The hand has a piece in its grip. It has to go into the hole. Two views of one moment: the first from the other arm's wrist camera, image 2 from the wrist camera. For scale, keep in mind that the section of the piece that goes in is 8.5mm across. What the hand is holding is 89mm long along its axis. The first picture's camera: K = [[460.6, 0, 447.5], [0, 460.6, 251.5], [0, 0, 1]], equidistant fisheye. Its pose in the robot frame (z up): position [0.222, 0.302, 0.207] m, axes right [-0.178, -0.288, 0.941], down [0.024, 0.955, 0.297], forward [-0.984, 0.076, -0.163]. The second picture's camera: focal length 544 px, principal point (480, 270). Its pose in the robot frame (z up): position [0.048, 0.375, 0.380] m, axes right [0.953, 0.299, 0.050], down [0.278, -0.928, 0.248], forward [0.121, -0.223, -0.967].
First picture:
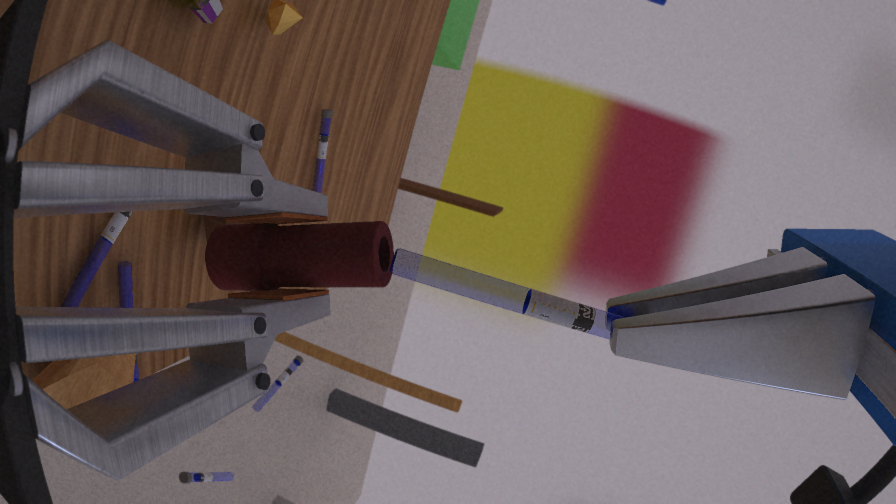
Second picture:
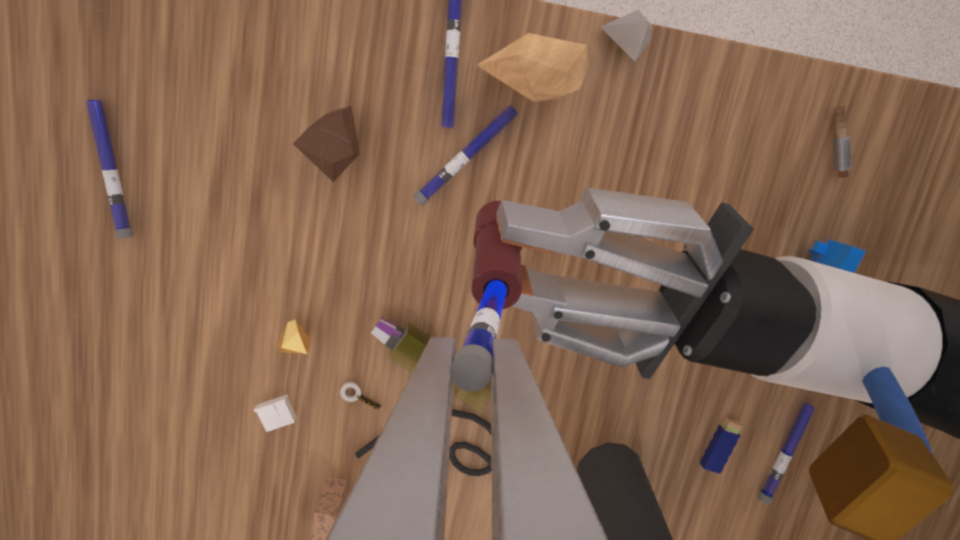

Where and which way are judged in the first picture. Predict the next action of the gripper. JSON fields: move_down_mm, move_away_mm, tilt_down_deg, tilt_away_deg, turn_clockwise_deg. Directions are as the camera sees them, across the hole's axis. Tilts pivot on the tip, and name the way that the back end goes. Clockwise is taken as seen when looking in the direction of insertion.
{"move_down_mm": -2.0, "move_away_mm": -0.6, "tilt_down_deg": -18, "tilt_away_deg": -10, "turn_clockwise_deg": 0}
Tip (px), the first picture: (393, 260)
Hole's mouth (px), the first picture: (384, 254)
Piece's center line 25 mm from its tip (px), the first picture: (469, 284)
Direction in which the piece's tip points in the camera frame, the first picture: [-0.96, -0.30, 0.00]
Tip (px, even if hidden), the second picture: (496, 289)
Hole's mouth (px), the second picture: (496, 290)
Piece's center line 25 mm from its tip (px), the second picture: (491, 305)
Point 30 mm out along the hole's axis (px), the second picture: (494, 336)
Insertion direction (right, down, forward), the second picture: [0.05, -0.53, 0.85]
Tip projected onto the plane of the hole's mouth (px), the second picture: (496, 286)
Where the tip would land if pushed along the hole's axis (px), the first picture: (385, 260)
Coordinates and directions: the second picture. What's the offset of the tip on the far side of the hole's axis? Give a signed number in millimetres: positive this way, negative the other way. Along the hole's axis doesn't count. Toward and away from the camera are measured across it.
-2.1
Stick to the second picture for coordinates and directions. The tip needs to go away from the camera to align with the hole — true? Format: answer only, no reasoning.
Yes
